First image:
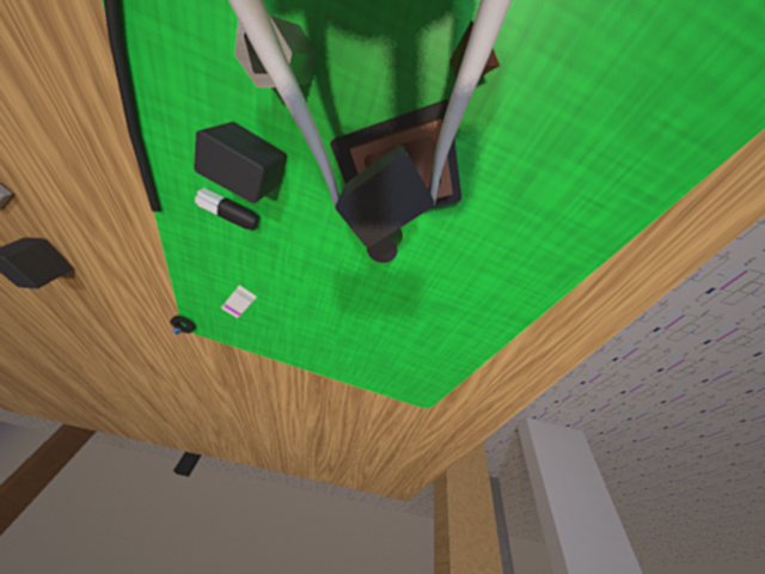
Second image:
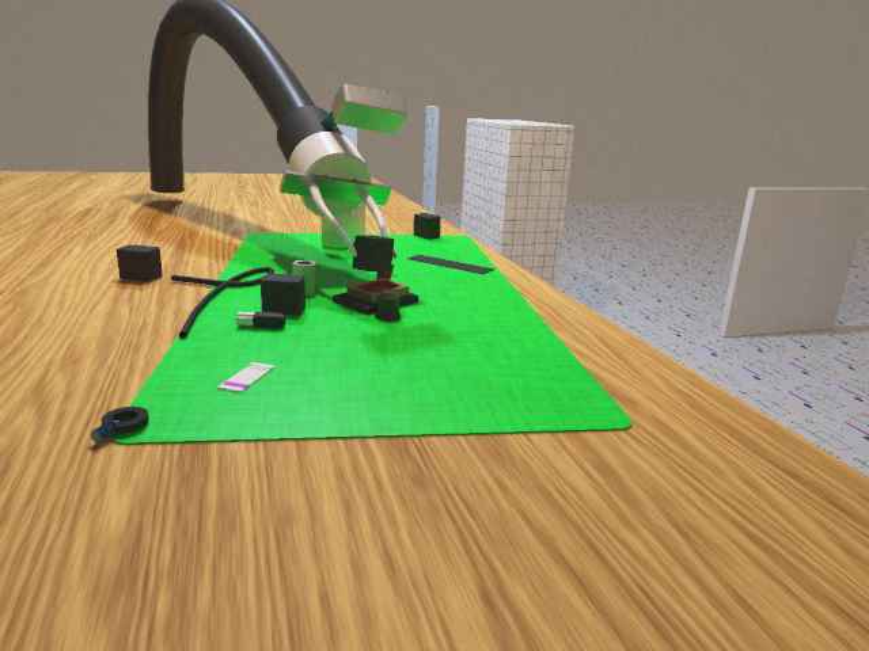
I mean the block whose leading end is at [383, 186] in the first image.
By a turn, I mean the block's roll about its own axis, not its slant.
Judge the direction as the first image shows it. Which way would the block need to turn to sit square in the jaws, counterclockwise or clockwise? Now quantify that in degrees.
clockwise, 31°

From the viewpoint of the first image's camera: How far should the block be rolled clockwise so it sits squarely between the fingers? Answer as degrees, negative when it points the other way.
31

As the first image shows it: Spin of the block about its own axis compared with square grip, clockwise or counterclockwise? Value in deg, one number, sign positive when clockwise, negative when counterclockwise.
-31
